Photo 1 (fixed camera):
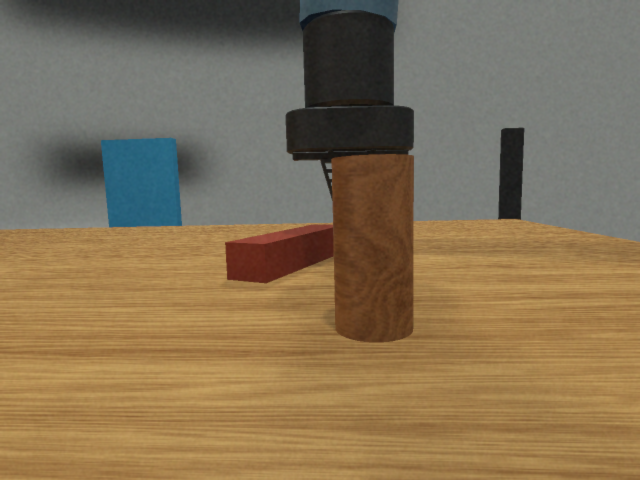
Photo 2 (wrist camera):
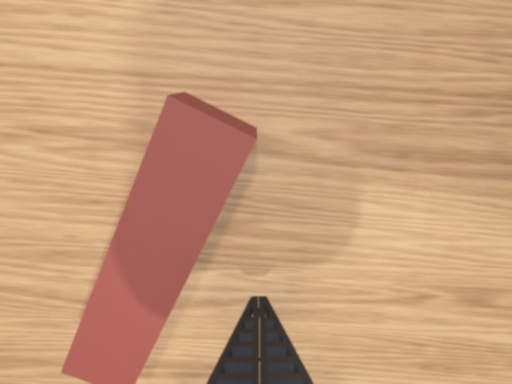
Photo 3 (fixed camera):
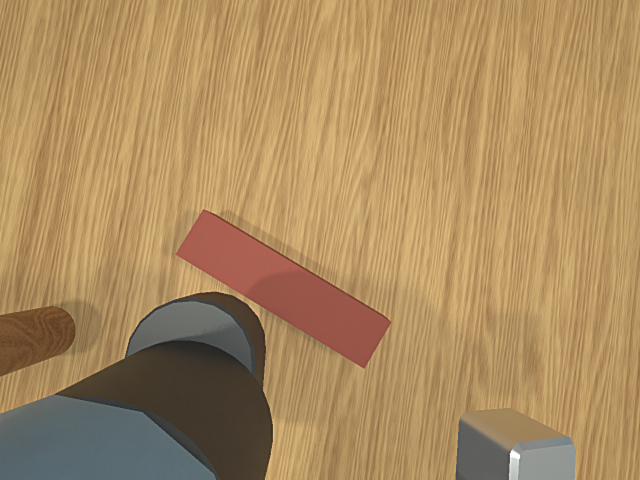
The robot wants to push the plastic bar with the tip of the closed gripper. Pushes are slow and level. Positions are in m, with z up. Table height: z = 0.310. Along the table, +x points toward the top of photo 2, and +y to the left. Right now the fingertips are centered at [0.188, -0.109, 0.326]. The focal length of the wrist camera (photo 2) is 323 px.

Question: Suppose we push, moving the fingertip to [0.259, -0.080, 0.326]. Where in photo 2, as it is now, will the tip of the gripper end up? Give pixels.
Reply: [193, 166]

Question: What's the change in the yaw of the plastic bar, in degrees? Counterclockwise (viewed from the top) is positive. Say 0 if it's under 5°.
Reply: 17

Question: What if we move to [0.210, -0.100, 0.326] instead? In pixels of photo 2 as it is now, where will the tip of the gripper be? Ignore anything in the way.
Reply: [240, 263]
